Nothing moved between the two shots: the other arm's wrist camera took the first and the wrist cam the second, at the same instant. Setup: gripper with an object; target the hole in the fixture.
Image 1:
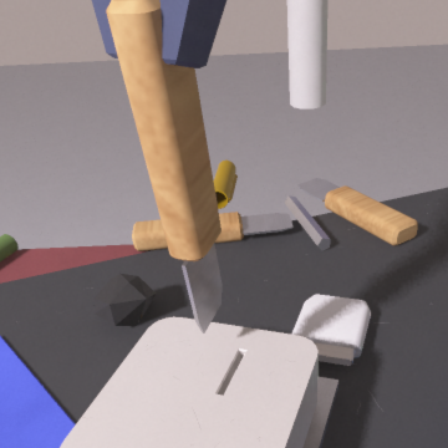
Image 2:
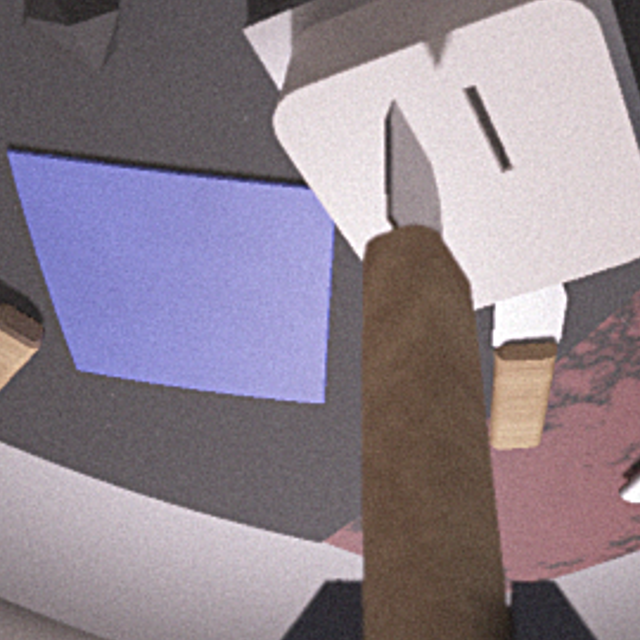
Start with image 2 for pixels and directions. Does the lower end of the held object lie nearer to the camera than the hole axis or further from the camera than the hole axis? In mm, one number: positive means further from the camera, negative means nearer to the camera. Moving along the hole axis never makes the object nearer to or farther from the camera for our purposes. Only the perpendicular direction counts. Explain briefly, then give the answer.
Image 2: leading end at (412,133), hole at (489,130)
Image 1: leading end at (212,317), hole at (231,370)
Let g be the gap along the axis, d the offset away from image 2's camera, and s the offset to the right in image 2
s ≈ -16.0 mm
In image 2 it looks -1.6 mm out along the axis: 0.61 g + 0.79 d + 0.06 s = -1.6
In image 1 it looks 21.6 mm out along the axis: 0.73 g - 0.49 d - 0.48 s = 21.6
Solving: g = 12.2 mm, d = -10.2 mm
Answer: -10.2
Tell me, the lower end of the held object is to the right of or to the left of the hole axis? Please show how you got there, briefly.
Leading end at (412,133), hole at (489,130)
Gap along the axis ≈ 12.3 mm
Pushed straight in, it lands at (412,97)
Its miss has a component of 74.5 px to the left
Scale that way ≈ 4.65 px/mm
Offset = 74.5 / 4.65 = 16.0 mm
Answer: Left
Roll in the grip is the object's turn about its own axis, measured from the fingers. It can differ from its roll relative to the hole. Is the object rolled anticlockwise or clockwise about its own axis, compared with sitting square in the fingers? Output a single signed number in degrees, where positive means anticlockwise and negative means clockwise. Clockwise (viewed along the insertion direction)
22
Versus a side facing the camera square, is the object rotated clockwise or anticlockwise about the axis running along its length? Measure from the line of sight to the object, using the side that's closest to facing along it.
Anticlockwise
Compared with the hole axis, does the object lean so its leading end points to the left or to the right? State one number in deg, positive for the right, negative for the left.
-1
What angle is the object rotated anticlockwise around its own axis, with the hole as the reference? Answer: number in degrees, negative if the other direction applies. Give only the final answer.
0
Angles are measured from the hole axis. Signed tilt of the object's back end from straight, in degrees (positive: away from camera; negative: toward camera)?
+3°
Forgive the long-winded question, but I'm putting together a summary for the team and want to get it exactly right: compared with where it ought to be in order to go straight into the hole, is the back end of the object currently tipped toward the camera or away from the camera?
Away
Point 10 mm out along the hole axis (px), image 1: (228,351)
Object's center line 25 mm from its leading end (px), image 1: (201,264)
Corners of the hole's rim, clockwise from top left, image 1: (239,349), (245,350), (223,394), (217,392)
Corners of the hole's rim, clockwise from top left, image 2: (464,89), (475,85), (513,167), (502,171)
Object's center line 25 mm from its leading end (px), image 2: (417,226)
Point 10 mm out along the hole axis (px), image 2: (493,159)
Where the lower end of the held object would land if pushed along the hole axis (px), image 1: (216,341)
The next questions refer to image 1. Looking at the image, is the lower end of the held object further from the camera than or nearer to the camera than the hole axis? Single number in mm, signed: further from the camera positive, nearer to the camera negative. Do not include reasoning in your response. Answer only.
18.6
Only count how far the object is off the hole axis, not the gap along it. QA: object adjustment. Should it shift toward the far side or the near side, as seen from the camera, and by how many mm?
Near side, 18.6 mm
